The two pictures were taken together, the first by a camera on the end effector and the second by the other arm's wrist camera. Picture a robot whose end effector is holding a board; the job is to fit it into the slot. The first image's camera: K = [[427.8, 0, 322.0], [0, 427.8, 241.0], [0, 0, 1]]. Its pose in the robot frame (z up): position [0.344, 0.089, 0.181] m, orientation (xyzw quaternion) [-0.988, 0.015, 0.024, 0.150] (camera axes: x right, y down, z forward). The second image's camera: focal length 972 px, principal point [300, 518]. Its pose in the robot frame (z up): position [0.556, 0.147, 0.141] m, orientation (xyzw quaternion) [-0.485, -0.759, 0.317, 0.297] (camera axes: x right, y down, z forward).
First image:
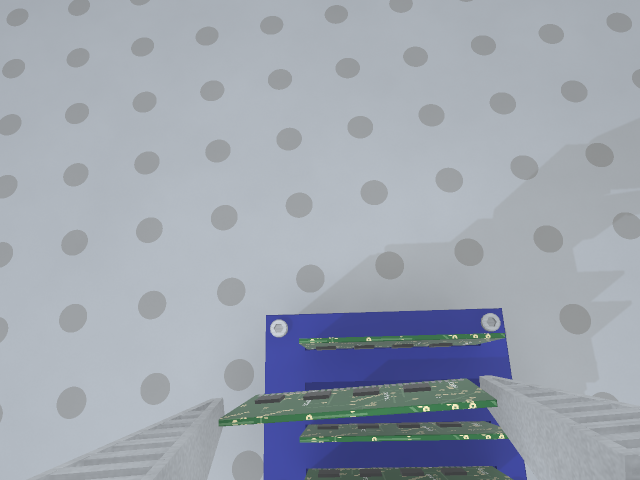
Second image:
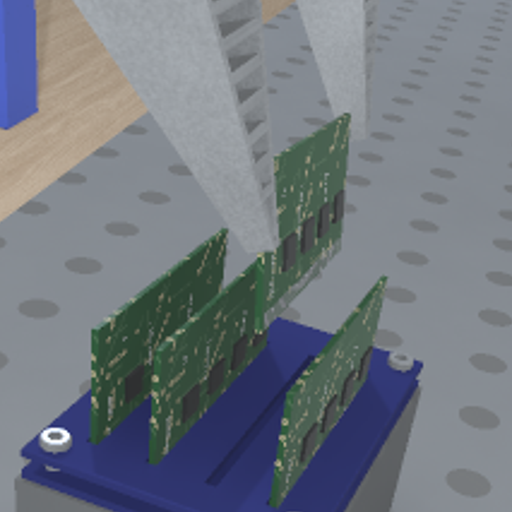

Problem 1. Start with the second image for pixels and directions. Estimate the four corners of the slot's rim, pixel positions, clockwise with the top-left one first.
[309, 354], [319, 357], [216, 486], [204, 482]
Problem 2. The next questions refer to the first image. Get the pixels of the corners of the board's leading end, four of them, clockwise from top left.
[260, 394], [462, 378], [463, 383], [260, 399]
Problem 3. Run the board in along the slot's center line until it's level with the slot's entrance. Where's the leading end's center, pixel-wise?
[356, 386]
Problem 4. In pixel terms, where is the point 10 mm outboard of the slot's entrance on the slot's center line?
[397, 385]
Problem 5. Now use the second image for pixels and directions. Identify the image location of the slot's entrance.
[267, 413]
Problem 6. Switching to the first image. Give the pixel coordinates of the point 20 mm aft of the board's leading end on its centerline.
[355, 401]
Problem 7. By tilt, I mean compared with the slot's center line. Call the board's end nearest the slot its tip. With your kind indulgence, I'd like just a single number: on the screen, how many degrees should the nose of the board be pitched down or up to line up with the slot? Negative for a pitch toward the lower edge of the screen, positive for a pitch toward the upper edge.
-7.3°
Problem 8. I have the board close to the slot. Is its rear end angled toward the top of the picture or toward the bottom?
Bottom
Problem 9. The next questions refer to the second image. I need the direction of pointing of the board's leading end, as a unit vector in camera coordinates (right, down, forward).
[-0.05, 0.85, 0.53]
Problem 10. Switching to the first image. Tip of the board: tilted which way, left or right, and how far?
4.4° to the right
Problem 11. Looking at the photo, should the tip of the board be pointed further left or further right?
It should be pointed further left.
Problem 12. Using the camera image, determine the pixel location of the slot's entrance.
[394, 384]
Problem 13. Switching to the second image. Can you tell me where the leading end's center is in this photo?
[302, 287]
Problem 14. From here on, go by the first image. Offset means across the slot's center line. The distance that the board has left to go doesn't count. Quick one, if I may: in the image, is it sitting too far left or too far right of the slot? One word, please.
left
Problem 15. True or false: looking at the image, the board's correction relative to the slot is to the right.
True
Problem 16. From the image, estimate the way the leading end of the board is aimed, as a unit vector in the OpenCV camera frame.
[0.13, 0.17, 0.98]
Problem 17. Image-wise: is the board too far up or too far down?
Too far down
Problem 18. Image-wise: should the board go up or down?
Up
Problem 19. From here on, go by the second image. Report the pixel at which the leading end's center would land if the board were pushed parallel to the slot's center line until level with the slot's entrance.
[286, 387]
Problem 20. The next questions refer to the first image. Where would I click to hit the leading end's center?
[358, 389]
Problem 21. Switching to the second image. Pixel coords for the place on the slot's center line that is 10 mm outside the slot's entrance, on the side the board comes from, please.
[272, 378]
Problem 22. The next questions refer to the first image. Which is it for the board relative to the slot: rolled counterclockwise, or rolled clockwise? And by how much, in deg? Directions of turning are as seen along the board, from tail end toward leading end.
3.5° counterclockwise
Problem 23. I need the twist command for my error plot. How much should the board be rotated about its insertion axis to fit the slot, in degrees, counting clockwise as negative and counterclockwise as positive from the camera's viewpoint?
-3.5°
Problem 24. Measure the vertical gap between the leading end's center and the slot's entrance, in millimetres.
28.2
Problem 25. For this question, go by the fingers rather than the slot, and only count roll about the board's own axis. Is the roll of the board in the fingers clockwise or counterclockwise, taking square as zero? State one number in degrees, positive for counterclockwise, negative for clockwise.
+0.9
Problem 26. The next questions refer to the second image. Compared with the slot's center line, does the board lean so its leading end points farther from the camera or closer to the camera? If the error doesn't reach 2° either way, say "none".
closer
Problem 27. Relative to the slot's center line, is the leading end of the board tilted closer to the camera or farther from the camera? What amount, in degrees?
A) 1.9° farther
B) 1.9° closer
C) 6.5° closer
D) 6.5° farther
C
